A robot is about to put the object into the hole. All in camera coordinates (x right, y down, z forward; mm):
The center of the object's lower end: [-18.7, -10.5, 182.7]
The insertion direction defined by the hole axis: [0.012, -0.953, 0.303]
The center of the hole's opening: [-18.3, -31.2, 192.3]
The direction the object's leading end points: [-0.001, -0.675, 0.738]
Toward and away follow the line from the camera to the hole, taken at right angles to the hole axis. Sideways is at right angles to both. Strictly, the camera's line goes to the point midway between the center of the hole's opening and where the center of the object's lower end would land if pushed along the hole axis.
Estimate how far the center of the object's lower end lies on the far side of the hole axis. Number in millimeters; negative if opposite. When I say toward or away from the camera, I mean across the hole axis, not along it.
-2.9
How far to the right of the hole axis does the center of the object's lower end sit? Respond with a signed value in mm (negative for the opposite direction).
-0.4
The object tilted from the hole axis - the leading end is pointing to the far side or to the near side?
Far side
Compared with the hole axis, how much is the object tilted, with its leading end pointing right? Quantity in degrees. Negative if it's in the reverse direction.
+3
